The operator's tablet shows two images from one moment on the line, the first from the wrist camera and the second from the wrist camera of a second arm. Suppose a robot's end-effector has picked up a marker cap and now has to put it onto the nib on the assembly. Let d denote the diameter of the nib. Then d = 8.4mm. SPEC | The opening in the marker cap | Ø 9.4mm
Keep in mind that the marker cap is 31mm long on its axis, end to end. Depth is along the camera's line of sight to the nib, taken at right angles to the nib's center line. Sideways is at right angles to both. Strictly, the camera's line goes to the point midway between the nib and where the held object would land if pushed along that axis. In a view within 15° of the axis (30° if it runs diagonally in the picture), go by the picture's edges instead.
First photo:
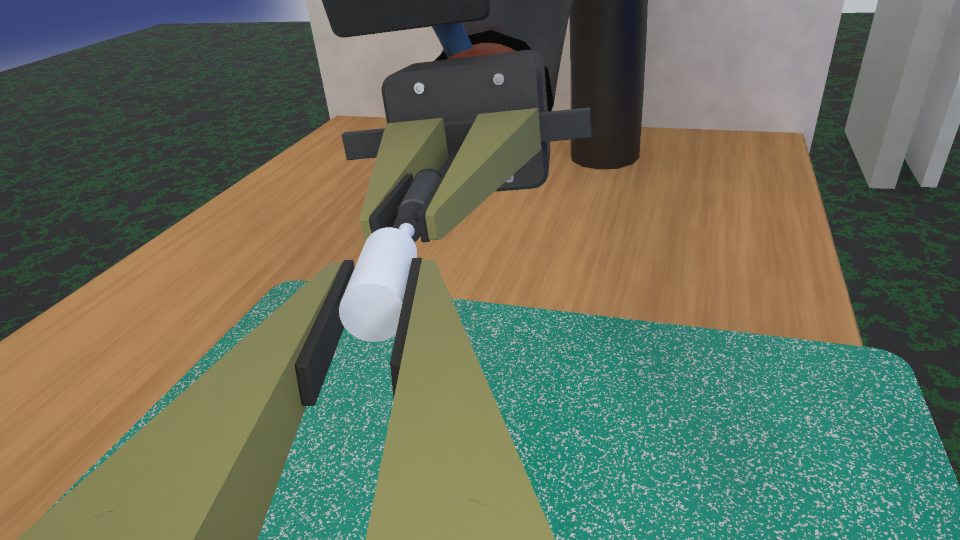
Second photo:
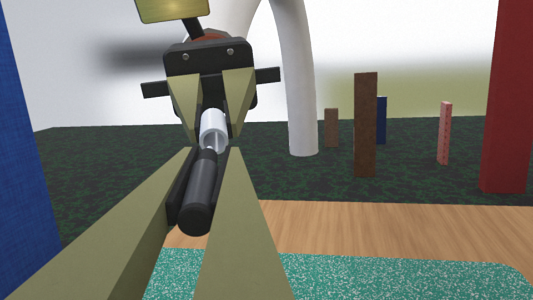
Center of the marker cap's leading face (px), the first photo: [390, 252]
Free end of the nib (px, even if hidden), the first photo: [401, 241]
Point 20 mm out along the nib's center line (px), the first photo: [385, 274]
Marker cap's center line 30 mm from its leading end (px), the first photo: [373, 310]
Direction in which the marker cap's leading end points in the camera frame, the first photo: [-0.01, -0.41, 0.91]
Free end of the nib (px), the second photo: [209, 148]
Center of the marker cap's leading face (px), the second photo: [213, 141]
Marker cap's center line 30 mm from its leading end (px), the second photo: [213, 120]
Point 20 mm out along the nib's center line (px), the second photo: [212, 132]
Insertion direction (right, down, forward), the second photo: [0.07, 0.40, -0.91]
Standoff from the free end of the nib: 7.1 mm
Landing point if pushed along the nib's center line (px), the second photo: [212, 148]
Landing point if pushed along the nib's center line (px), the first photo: [395, 241]
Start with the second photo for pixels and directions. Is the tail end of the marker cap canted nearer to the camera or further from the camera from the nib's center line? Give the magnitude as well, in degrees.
Further, 1°
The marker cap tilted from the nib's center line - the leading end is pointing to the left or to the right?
Right
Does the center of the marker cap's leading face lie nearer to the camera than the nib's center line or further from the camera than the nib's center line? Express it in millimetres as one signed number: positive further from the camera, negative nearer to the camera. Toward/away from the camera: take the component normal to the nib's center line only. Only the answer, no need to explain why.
-0.5
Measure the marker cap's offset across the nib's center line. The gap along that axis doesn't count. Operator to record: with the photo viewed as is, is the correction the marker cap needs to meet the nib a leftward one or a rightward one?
Leftward
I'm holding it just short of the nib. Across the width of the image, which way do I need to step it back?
To the left.
